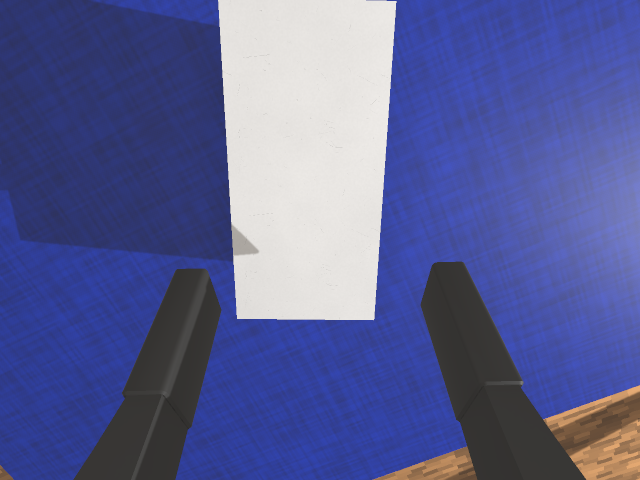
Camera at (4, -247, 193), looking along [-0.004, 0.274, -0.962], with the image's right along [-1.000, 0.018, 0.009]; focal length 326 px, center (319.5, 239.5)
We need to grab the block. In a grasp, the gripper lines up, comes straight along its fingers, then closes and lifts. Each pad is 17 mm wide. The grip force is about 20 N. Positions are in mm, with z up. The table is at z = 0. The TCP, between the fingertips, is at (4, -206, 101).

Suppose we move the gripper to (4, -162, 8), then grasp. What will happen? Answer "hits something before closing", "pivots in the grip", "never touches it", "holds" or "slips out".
never touches it
